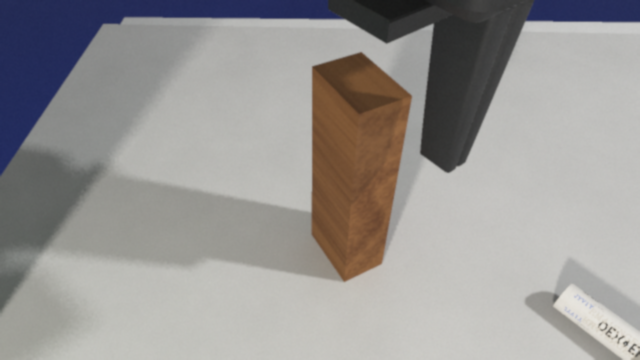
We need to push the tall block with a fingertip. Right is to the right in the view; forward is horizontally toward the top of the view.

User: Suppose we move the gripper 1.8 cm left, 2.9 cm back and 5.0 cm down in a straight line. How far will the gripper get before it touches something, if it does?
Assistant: All the way
